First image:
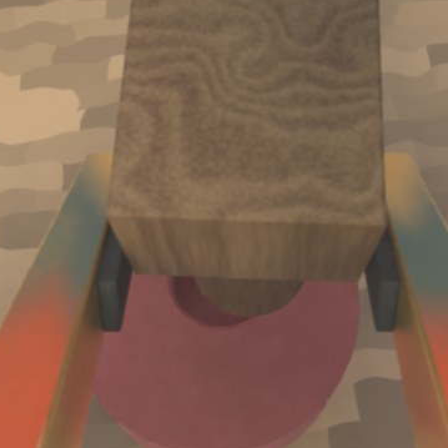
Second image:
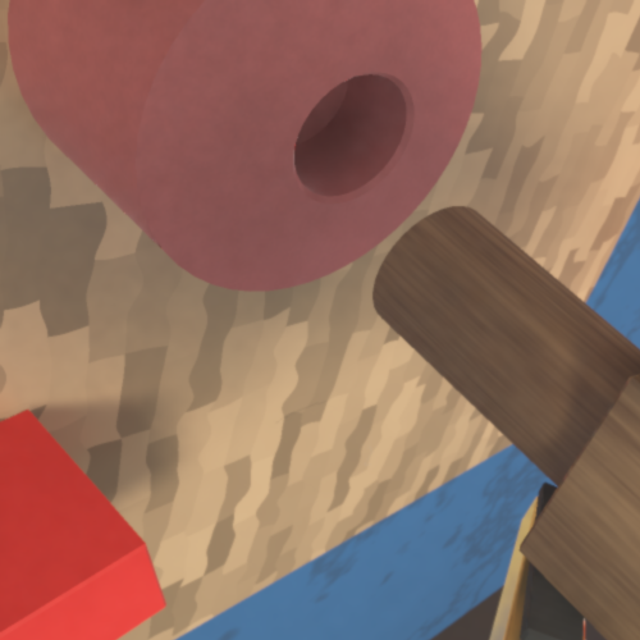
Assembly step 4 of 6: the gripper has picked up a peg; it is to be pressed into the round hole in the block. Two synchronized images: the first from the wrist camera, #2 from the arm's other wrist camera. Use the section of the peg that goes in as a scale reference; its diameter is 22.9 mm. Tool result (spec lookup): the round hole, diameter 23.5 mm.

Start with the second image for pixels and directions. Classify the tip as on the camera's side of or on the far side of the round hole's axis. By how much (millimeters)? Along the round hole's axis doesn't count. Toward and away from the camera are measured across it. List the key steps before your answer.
The second image: tip at (432,266), round hole at (356,141)
The first image: tip at (250,258), round hole at (222,274)
Let g be the gap along the axis, d the offset away from the second image's camera, and s the offset downward in the second image
s ≈ 7.8 mm
In the second image it looks 20.3 mm out along the axis: 0.79 g + 0.62 d - 0.02 s = 20.3
In the first image it looks 2.8 mm out along the axis: 0.31 g + 0.81 d - 0.5 s = 2.8
Solving: g = 27.7 mm, d = -2.3 mm
So: 2.3 mm to the camera's side

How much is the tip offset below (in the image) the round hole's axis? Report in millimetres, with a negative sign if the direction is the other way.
7.8

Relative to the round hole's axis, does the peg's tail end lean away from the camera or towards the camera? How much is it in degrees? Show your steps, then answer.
Tip at (432,266)
30 mm back along its center line: (562,384)
If it were straight, that would be at (567,384)
The difference has a component of 3.2 px towards the camera
At about 2.01 px/mm, that's 3.2 / 2.01 = 1.6 mm
Its tail end leans asin(1.6 / 30) = 3° that way, so its tip points away from the camera
So: 3° towards
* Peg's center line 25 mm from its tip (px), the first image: (250,216)
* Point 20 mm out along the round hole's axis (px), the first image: (220,244)
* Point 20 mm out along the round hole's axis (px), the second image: (436,207)
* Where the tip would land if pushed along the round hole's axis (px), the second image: (320,170)
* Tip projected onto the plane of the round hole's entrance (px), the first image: (248,298)
